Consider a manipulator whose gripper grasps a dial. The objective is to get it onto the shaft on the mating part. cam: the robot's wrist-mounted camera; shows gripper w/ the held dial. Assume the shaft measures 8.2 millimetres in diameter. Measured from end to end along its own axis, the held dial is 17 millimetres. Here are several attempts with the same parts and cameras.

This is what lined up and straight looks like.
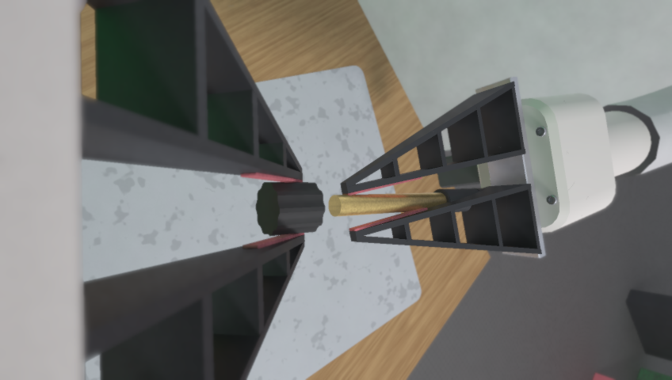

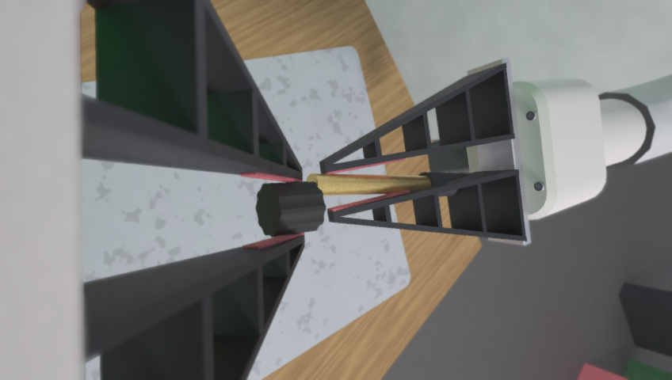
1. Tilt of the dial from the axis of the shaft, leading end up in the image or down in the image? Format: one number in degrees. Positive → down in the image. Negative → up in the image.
-3

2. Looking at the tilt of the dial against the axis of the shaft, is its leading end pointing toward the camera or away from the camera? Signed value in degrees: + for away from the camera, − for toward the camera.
2

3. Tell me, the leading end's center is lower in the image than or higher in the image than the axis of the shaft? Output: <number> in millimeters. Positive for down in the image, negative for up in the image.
8
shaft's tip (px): (311, 184)

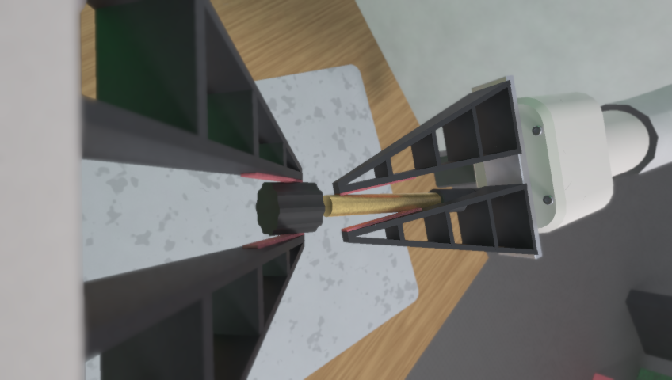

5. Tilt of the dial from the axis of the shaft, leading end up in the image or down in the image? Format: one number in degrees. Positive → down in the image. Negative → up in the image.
0

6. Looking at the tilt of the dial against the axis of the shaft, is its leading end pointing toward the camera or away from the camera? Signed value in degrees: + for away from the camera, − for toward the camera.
0

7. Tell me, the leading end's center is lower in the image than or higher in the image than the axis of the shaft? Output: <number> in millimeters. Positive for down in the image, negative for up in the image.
0
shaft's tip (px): (326, 206)

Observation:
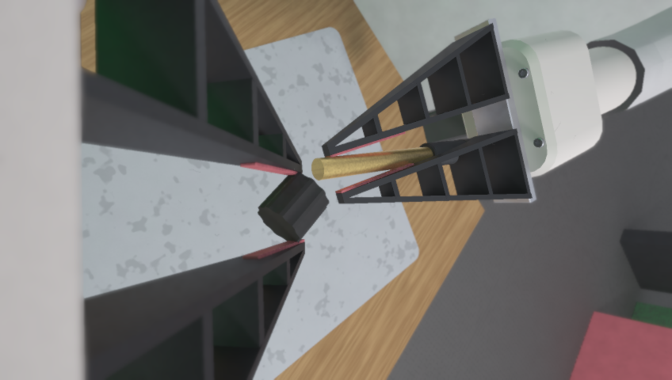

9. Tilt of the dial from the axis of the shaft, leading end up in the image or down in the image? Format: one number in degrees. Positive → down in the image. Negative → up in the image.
-35

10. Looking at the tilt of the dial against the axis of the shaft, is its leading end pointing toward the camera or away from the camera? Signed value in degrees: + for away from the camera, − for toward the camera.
1

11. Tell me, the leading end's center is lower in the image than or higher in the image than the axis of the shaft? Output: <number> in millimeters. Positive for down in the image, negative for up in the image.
7
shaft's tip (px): (317, 169)

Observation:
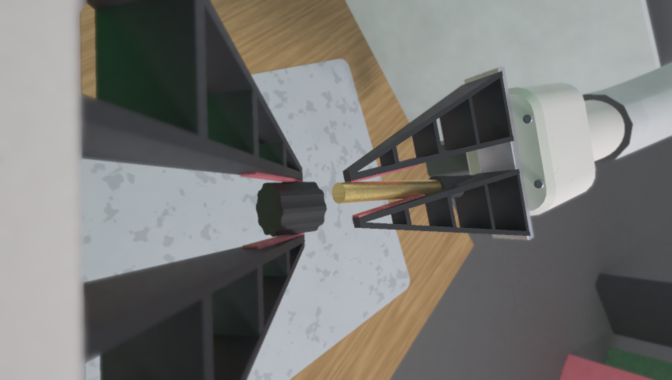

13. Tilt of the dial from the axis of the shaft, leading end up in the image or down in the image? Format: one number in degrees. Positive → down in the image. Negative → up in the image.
0

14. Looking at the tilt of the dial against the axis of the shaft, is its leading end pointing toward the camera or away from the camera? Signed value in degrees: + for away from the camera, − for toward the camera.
0

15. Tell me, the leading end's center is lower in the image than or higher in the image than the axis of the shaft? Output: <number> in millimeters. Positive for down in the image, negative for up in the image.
4
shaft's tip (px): (338, 193)

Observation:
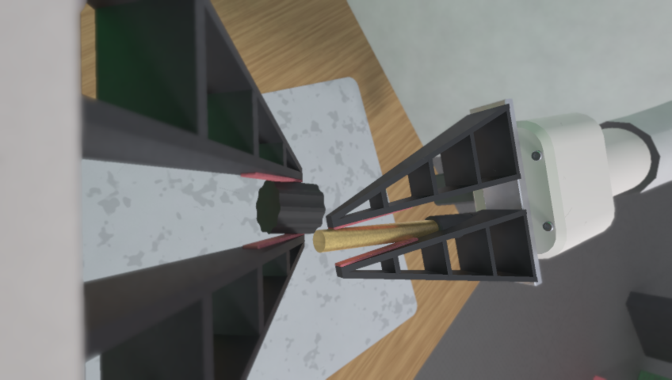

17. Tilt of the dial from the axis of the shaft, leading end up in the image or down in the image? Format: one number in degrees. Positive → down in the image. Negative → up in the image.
4

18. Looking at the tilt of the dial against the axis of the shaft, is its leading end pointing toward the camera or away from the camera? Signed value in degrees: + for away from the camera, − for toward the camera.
1

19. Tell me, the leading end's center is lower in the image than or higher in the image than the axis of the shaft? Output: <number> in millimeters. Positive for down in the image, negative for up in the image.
-12
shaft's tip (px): (318, 241)
